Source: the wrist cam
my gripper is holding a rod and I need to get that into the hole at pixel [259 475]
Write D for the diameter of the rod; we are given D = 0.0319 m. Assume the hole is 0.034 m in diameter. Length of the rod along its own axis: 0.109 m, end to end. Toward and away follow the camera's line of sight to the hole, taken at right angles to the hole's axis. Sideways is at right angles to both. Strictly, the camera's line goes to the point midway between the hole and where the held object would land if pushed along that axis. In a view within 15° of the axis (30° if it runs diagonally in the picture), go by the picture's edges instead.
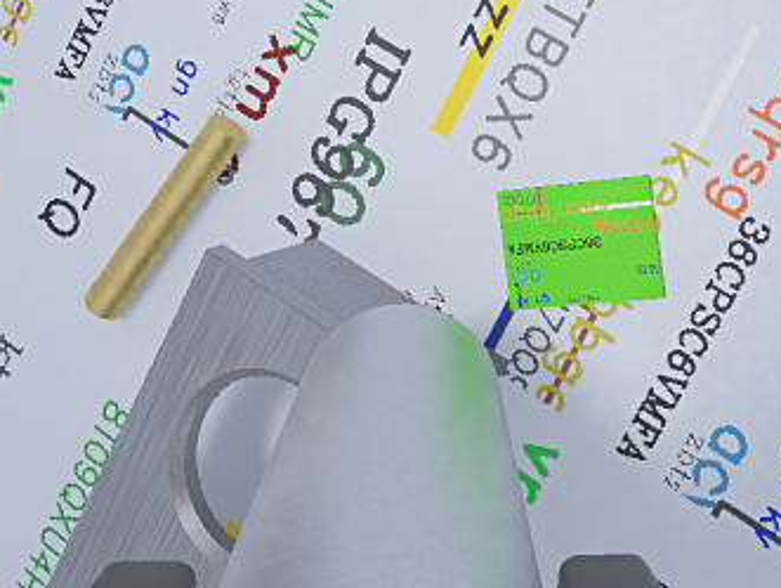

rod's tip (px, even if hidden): (400, 401)
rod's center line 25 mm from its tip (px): (395, 456)
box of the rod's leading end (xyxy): [311, 313, 487, 489]
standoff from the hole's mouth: 14 mm
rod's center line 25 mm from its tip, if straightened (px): (324, 452)
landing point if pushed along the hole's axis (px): (435, 378)
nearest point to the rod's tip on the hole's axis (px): (212, 504)
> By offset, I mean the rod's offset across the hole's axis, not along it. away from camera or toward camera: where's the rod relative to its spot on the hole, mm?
toward camera, 39 mm
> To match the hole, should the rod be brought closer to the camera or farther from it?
Farther
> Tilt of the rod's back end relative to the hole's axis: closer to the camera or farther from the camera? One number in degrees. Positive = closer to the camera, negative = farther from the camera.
19
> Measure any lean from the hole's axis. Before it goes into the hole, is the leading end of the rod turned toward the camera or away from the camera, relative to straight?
away
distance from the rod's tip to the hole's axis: 39 mm
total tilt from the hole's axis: 23°
